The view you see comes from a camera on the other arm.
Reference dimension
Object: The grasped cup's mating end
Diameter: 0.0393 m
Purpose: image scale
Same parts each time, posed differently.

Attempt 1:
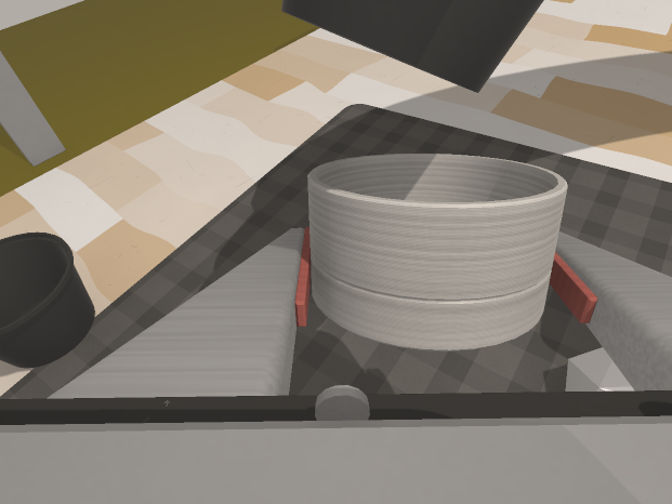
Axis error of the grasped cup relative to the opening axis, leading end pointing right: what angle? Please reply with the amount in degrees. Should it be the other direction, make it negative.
-21

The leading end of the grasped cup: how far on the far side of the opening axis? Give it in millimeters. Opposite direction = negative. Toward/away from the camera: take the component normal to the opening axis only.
9.7

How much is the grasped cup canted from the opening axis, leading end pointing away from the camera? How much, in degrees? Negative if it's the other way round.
1

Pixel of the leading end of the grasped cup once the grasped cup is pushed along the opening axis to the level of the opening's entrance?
(378, 162)

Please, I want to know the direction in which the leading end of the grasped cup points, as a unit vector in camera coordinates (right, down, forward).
[-0.35, 0.84, 0.42]

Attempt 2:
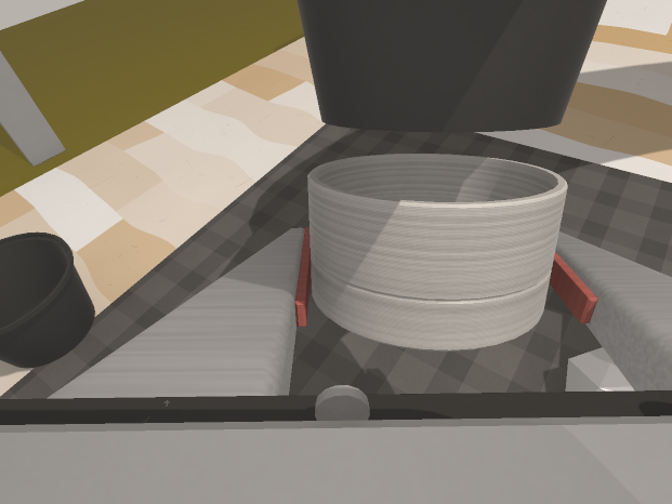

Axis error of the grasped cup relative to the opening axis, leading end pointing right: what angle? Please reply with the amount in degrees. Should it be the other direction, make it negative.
0

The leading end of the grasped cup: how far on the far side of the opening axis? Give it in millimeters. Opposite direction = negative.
-1.2

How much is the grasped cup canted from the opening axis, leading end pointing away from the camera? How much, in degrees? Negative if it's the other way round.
0

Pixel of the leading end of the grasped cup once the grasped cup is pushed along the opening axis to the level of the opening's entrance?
(431, 173)

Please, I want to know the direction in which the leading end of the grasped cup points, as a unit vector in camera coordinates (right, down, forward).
[0.01, 0.92, 0.39]

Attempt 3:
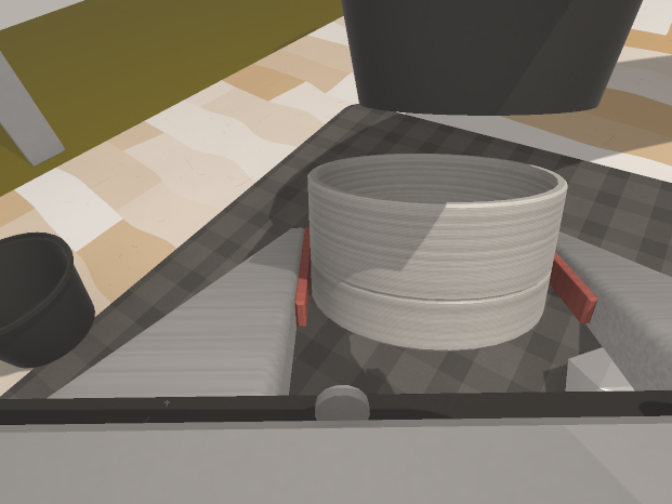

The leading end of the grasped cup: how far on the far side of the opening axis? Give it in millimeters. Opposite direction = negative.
2.8

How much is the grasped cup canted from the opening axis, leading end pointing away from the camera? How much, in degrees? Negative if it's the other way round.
2

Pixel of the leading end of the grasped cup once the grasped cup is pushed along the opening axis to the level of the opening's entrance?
(464, 170)

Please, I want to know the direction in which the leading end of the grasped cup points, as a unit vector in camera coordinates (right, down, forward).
[0.02, 0.91, 0.42]

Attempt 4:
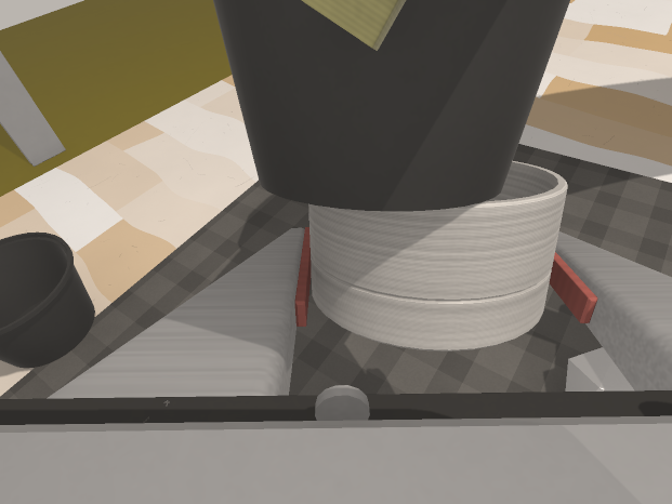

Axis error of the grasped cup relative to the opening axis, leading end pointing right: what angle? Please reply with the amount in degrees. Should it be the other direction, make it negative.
-1

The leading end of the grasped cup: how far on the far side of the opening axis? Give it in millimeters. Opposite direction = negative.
-8.8

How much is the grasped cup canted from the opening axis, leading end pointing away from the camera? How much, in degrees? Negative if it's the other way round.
0

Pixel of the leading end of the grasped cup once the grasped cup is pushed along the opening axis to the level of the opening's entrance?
(378, 181)

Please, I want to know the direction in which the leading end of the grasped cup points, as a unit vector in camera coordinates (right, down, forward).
[-0.01, 0.92, 0.38]

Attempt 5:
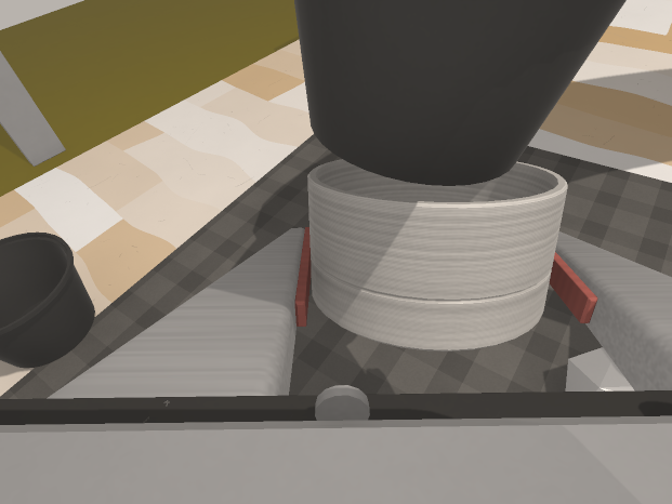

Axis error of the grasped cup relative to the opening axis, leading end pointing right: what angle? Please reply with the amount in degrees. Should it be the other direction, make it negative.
-10

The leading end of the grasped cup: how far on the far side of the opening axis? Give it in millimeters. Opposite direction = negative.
5.4

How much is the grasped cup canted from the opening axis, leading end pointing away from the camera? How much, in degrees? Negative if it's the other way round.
18

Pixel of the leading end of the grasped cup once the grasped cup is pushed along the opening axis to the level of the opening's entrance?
(411, 166)

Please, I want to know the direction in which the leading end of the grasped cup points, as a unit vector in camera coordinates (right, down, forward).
[-0.11, 0.74, 0.67]

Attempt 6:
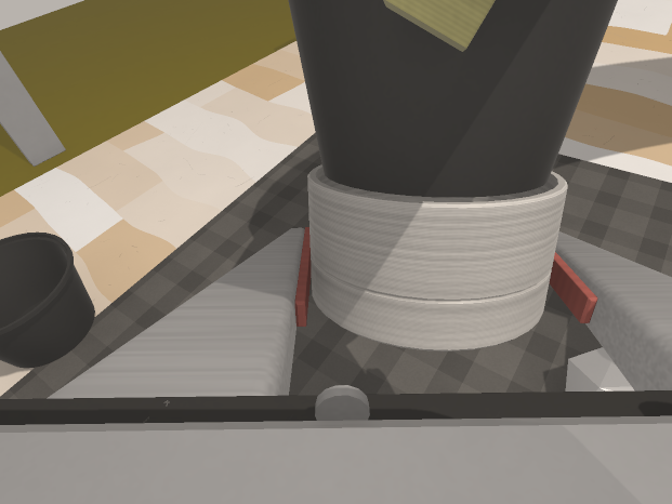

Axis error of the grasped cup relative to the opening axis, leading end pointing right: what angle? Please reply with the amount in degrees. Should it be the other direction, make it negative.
0

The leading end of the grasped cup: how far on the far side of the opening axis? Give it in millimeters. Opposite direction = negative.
0.0

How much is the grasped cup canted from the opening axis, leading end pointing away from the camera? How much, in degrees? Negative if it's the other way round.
0

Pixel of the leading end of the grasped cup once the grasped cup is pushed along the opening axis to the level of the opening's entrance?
(430, 172)

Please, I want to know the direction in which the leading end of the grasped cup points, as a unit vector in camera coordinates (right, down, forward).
[0.01, 0.92, 0.38]

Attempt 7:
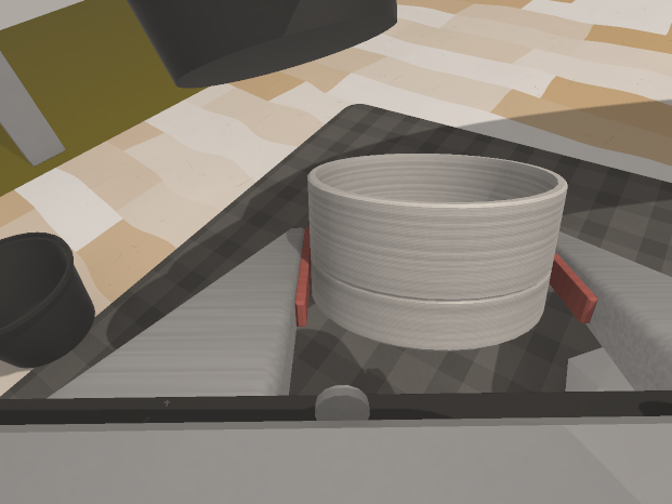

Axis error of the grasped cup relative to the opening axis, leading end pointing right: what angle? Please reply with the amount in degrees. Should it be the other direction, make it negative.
15

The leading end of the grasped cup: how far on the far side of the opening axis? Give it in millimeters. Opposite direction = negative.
3.0

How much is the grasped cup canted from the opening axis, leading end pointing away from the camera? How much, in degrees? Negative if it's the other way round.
-2

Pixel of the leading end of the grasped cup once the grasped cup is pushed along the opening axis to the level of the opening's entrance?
(292, 169)

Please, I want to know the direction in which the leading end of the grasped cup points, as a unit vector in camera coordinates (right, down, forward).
[0.27, 0.91, 0.32]

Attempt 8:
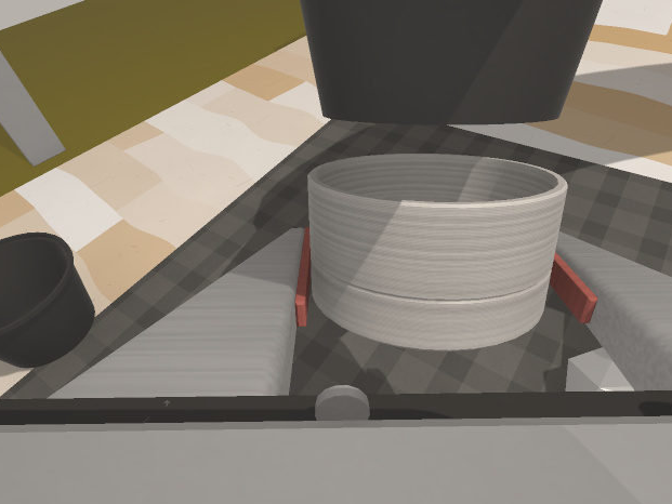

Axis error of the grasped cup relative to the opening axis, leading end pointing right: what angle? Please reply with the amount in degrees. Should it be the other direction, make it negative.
0

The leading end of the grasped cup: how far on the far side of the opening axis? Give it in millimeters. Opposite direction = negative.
0.0

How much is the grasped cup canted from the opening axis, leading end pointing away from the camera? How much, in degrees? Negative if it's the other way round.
0

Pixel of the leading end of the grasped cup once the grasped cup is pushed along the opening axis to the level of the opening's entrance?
(430, 172)

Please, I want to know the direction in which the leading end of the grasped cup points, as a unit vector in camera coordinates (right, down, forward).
[0.01, 0.92, 0.38]
